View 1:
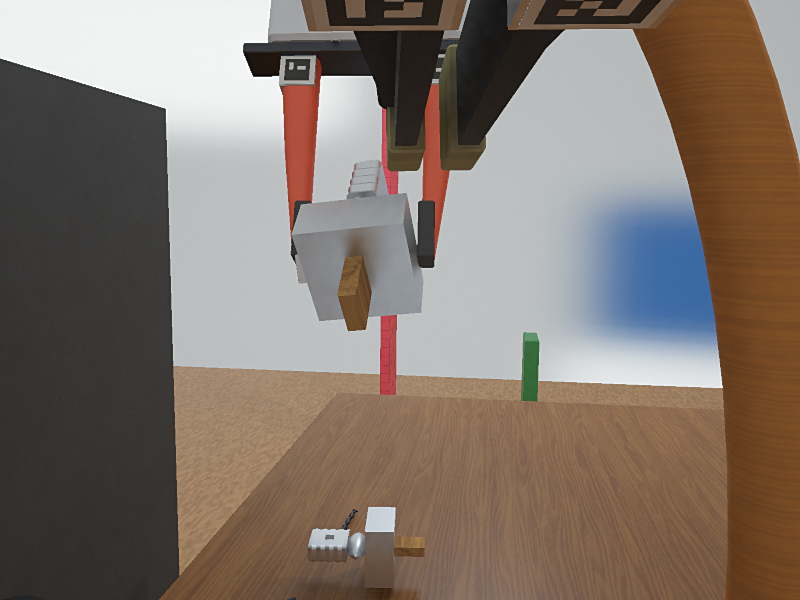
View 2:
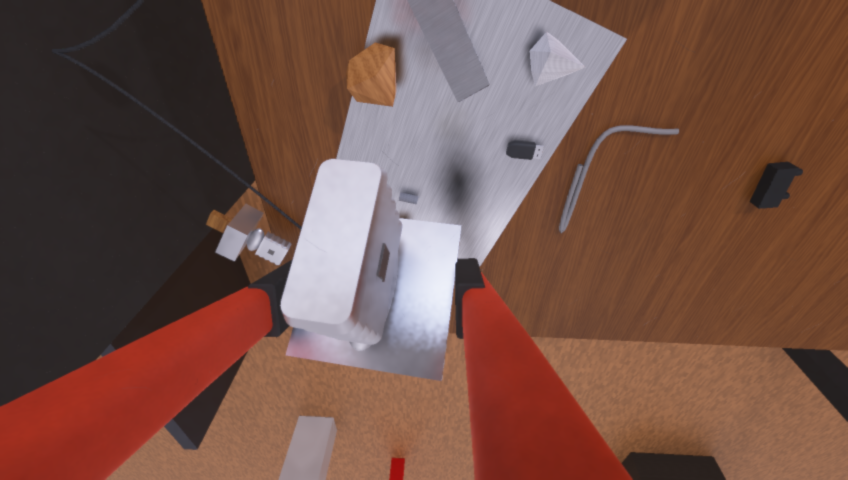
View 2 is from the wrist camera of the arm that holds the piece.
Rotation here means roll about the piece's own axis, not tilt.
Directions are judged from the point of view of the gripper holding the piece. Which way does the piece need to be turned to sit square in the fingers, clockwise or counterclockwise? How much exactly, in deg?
counterclockwise, 8°
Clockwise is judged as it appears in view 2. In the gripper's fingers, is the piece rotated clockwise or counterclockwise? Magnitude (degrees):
clockwise, 8°
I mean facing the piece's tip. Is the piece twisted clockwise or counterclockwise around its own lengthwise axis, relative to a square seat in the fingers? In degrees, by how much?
counterclockwise, 8°
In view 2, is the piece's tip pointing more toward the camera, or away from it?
away
